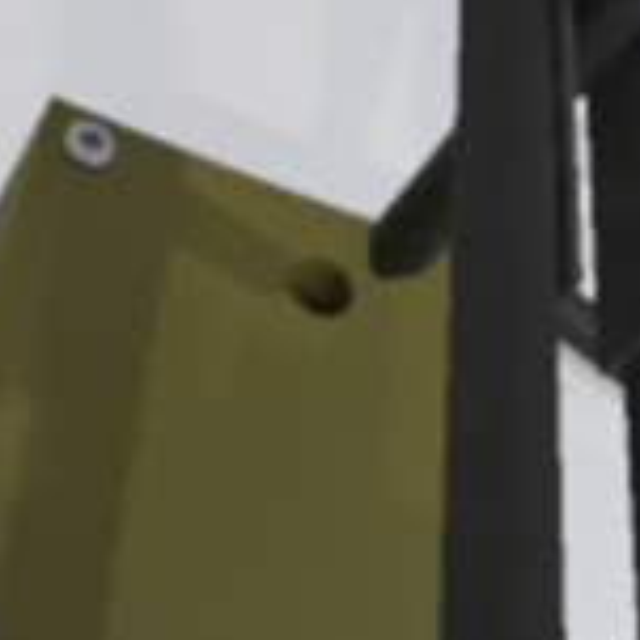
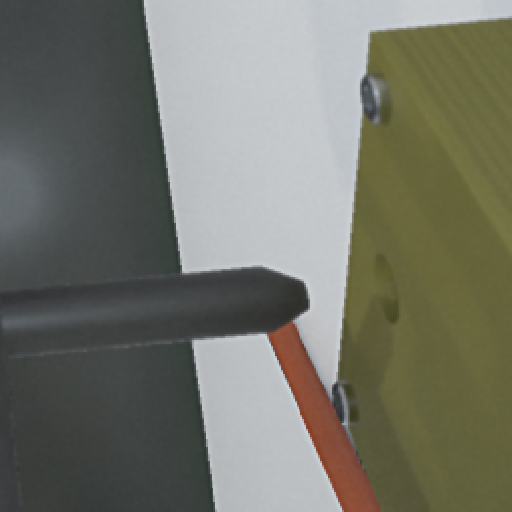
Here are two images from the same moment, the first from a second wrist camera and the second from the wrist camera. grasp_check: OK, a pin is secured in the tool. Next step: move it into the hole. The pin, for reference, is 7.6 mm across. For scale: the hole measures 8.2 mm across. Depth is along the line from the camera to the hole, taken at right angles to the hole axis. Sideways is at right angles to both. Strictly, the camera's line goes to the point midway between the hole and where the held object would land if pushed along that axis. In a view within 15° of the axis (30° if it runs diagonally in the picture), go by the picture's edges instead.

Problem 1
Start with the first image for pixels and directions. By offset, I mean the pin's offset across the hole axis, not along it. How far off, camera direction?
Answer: 1 mm too close to the camera.

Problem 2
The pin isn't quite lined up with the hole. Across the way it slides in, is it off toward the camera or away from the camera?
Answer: toward

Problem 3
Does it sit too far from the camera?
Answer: No.

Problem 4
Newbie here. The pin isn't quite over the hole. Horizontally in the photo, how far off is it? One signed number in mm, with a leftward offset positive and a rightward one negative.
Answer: -4 mm

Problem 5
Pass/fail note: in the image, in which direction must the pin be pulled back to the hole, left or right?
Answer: Left

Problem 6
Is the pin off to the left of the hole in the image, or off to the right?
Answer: It's off to the right.
